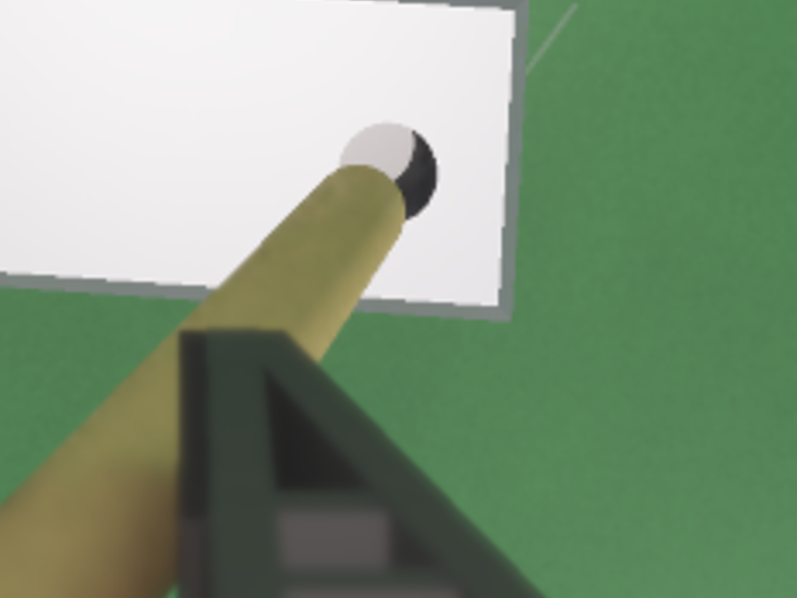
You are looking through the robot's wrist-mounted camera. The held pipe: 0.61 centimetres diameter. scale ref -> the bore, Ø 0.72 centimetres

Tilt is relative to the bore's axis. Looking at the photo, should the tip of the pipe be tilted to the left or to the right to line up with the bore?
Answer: To the left.

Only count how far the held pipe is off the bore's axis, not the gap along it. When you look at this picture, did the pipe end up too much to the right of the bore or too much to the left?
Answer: left

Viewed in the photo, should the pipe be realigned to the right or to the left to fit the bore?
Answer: Right
